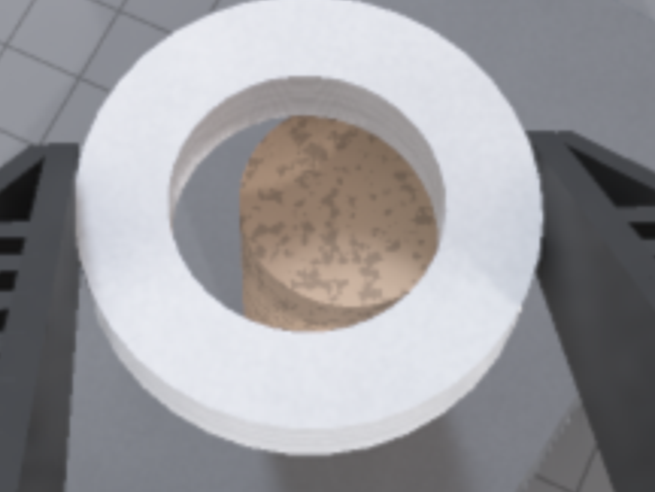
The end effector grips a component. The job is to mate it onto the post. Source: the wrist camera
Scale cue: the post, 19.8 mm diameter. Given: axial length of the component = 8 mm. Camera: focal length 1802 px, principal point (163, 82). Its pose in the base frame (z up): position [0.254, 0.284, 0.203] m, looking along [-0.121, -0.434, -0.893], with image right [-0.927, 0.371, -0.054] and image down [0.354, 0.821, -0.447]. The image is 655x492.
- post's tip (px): (349, 201)
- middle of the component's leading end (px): (304, 235)
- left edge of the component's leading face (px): (84, 217)
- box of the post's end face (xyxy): [239, 102, 460, 306]
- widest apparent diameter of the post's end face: 222 px
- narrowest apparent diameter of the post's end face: 202 px
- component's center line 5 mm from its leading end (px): (305, 213)
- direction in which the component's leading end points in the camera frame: [0.05, 0.45, 0.89]
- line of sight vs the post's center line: 23°
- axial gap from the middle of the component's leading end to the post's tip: 0.2 mm

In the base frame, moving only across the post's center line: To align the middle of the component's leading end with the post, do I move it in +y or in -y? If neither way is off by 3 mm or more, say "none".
none

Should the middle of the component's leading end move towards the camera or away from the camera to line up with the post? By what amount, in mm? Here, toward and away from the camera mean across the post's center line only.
away, 3.7 mm

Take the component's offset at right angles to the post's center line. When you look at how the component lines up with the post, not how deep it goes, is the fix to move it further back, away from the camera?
Yes

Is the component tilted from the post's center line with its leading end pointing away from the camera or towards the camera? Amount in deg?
0°

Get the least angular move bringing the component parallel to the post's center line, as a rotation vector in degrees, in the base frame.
[0, 0, 0]

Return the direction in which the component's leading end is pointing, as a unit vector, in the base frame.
[0.00, 0.00, -1.00]

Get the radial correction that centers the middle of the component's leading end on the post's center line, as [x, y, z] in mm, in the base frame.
[-5.1, -1.5, 0.0]
